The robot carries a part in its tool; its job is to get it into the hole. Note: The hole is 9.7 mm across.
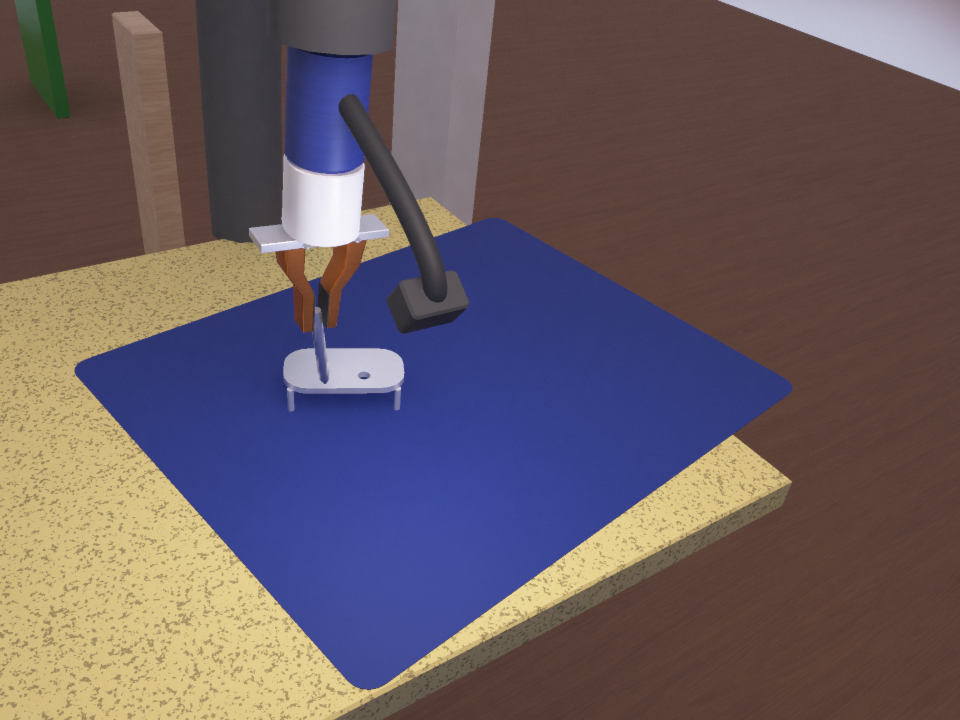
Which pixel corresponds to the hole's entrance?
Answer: (364, 375)

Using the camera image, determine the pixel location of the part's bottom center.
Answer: (325, 382)

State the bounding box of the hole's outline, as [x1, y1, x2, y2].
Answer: [357, 371, 370, 379]

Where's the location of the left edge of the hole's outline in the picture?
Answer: (357, 375)

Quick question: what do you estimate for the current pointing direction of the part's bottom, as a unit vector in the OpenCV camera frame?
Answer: [0.00, 0.79, 0.62]

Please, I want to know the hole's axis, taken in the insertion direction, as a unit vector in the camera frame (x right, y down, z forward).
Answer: [-0.10, 0.81, 0.58]

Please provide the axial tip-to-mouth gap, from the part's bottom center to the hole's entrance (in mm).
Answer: 8.4

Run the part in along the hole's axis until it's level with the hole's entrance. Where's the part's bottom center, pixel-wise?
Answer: (325, 391)

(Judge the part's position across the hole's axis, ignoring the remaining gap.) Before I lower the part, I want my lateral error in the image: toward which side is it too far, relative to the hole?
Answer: The left.

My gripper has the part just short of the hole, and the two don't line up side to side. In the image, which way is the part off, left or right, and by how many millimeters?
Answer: Left, 28.5 mm

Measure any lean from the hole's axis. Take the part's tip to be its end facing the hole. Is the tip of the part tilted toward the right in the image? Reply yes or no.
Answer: yes

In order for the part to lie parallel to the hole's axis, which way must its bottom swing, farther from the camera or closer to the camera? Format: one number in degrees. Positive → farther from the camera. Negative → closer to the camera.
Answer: -2

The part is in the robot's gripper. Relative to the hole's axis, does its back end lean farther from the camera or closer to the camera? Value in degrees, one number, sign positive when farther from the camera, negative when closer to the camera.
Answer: -2

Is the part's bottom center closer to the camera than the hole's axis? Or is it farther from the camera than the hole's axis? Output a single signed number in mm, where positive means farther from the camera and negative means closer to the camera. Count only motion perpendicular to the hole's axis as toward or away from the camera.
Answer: -20.1

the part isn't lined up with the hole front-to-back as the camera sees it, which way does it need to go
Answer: back, away from the camera
